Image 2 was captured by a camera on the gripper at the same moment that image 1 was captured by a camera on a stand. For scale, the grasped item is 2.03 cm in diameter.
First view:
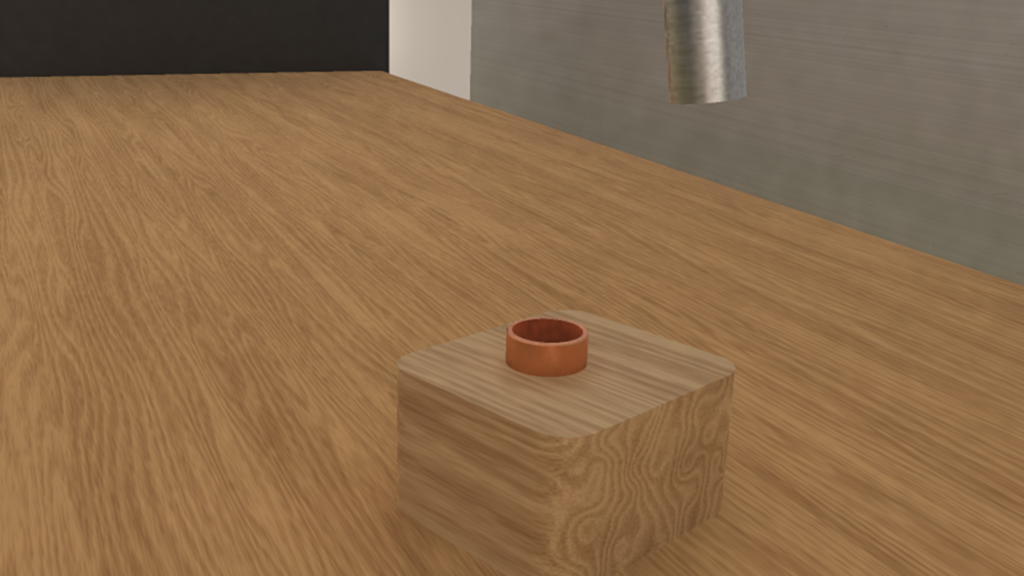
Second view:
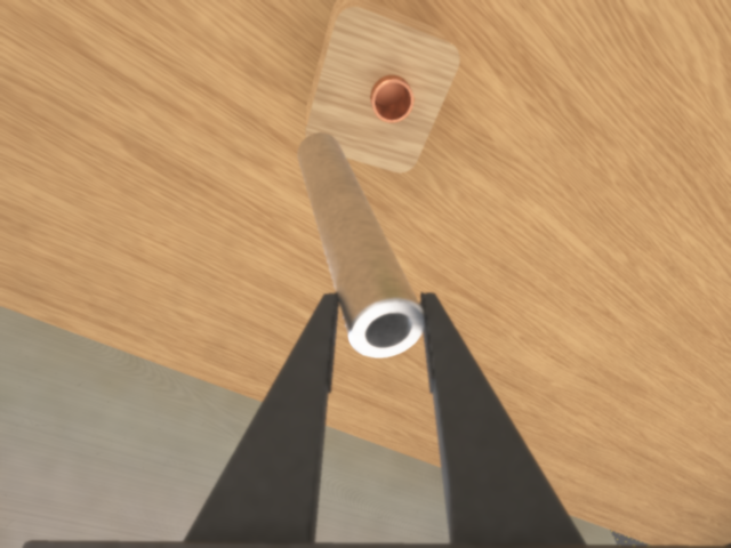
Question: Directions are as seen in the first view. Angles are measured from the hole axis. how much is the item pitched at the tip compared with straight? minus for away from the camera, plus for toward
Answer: +2°
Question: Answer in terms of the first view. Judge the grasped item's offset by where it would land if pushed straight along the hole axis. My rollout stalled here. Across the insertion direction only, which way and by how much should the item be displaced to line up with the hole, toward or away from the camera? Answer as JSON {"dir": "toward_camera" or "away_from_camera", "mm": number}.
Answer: {"dir": "away_from_camera", "mm": 15.3}
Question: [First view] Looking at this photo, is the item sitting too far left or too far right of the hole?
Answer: It's sitting too far right.
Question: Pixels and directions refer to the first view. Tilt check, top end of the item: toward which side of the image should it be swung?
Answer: Right
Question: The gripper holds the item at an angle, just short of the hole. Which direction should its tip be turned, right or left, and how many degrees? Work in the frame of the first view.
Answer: Left, 8 degrees
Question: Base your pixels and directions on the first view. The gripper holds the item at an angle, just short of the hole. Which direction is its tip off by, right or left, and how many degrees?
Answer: Right, 8 degrees
